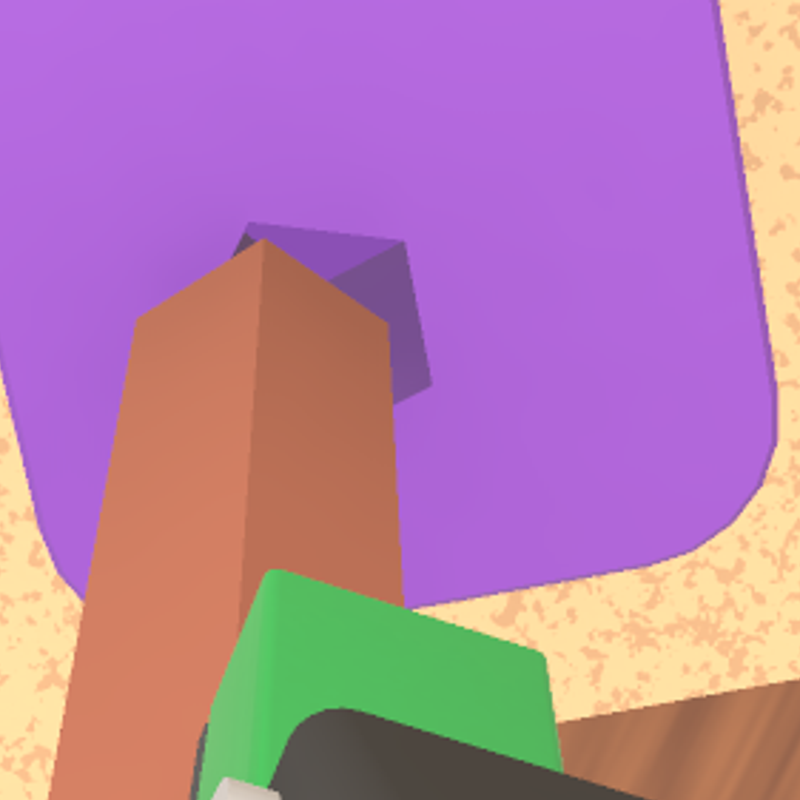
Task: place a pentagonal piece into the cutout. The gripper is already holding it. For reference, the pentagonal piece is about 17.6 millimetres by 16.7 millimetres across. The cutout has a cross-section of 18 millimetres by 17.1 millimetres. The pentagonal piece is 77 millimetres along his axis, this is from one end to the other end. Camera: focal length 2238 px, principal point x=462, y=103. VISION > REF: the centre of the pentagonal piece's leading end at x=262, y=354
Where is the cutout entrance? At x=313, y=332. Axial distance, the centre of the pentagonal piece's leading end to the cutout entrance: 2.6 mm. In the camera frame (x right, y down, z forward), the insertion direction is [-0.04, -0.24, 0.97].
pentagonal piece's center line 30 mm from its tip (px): x=247, y=589
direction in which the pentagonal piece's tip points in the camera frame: [-0.06, -0.35, 0.94]
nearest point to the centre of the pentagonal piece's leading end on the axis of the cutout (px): x=312, y=344
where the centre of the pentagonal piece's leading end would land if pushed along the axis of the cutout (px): x=263, y=342

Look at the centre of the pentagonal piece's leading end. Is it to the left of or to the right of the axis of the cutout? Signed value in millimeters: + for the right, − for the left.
-3.5

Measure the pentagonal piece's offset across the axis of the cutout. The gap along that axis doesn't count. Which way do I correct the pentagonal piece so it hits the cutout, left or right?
right

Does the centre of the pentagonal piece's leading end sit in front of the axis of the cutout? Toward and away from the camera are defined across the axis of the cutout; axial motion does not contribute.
no

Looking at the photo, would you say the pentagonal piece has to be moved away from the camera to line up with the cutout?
No

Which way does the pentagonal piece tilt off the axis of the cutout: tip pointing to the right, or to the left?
left

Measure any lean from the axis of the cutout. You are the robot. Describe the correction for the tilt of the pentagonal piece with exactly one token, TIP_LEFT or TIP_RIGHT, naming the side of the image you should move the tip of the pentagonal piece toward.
TIP_RIGHT

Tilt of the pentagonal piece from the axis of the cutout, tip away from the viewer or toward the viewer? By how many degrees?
toward, 7°

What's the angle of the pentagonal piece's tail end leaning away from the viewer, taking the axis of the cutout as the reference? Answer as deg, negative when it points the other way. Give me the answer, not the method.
+7
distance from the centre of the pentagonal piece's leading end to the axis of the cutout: 3.6 mm
